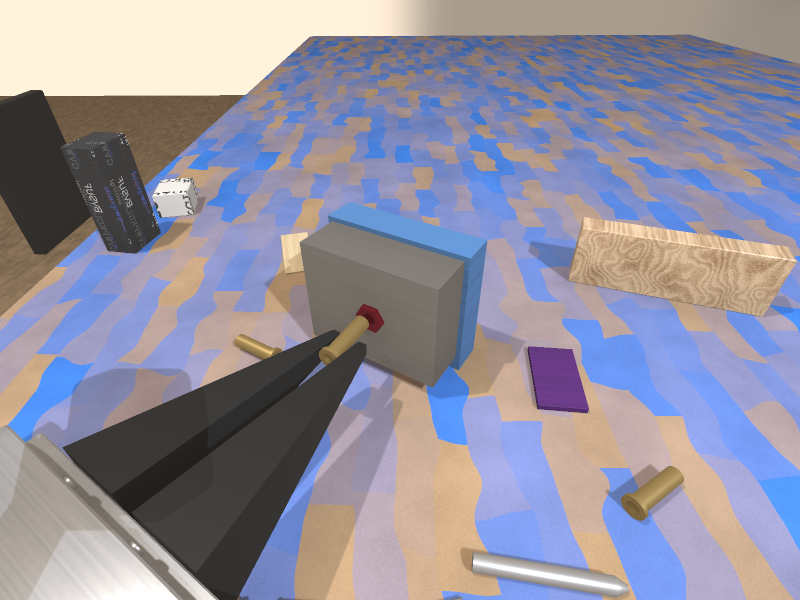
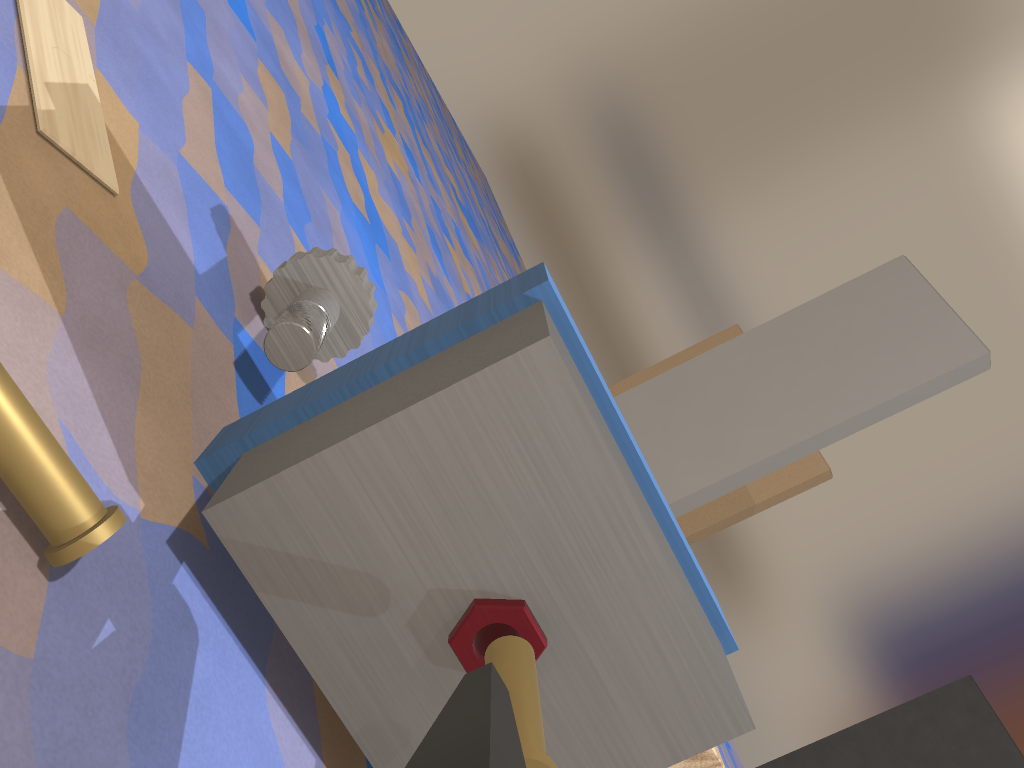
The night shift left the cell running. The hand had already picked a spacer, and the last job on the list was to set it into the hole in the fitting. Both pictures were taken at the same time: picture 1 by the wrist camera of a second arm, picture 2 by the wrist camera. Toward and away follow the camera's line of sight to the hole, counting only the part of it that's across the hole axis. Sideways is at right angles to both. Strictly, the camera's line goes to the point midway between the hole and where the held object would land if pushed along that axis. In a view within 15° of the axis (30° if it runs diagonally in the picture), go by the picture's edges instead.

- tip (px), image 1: (362, 322)
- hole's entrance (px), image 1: (368, 320)
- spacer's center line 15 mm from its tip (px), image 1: (345, 340)
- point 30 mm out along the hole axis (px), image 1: (330, 356)
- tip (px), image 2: (509, 656)
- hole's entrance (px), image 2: (497, 645)
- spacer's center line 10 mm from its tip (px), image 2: (512, 698)
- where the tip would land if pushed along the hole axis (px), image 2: (509, 639)
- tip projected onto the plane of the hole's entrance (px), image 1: (368, 316)

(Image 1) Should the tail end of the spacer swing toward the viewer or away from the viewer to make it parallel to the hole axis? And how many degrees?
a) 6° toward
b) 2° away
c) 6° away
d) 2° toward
b

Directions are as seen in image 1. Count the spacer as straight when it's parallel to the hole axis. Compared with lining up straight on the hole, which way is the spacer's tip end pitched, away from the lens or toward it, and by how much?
Away from the lens, 2°

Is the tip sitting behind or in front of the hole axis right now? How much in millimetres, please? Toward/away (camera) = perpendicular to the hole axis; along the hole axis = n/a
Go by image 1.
in front, 2 mm

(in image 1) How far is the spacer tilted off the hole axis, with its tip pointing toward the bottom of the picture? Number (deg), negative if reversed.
-3

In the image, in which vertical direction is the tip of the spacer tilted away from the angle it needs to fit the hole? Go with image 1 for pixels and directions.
Up

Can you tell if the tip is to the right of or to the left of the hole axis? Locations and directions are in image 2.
right

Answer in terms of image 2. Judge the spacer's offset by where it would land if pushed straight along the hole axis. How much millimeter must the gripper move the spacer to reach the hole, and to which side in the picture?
2 mm to the left
